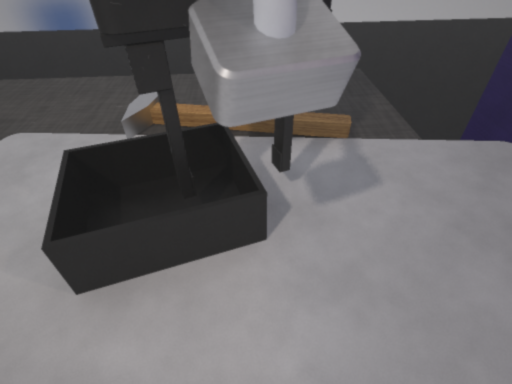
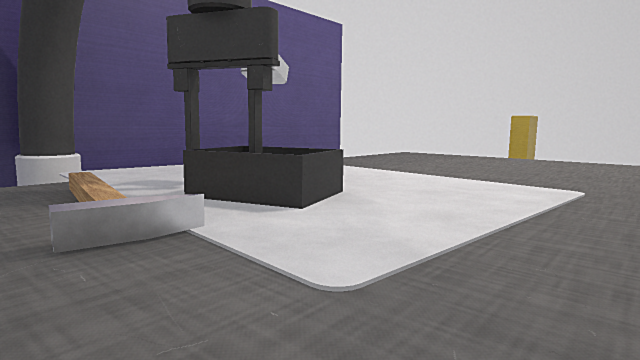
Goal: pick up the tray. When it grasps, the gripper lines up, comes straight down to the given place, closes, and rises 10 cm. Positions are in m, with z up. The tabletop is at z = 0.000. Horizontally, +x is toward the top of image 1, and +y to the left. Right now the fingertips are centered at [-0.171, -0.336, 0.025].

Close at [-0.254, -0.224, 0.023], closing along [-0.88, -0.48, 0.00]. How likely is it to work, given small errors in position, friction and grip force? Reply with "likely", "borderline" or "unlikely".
unlikely
